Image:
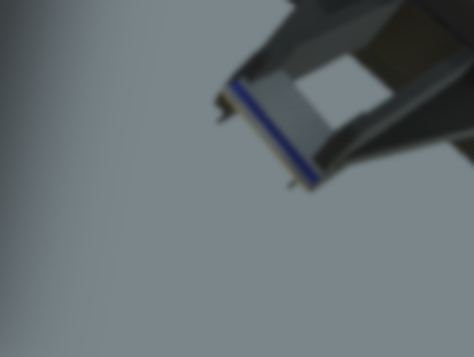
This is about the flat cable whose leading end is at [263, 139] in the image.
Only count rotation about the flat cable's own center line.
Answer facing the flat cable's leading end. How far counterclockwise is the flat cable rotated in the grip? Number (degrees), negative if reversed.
-8.7
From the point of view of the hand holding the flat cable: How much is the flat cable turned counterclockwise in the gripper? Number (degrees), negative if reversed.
8.7
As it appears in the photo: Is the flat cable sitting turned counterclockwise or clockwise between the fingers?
Clockwise
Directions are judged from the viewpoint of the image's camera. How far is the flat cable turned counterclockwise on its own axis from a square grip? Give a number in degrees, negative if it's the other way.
-8.7
